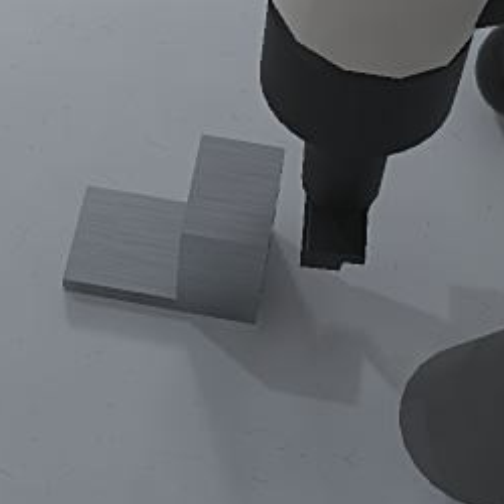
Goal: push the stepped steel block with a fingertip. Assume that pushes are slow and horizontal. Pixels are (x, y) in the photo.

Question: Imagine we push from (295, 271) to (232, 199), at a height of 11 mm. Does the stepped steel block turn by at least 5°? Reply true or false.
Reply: true
